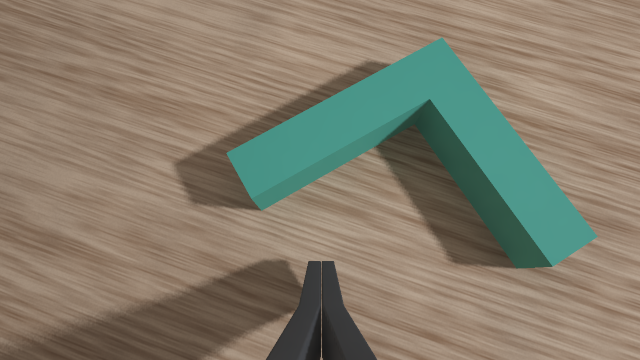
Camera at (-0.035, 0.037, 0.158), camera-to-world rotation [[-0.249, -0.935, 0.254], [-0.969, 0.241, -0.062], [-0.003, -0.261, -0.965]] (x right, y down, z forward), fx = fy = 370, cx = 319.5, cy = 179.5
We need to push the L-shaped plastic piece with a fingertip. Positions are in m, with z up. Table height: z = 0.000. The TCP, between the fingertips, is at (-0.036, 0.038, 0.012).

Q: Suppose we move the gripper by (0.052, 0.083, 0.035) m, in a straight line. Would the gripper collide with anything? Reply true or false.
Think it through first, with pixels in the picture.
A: Path of the gripper's tip: (321, 283) to (18, 183)
Height above the table: 0.012 m to 0.047 m
Nothing is in the way.
Answer: false
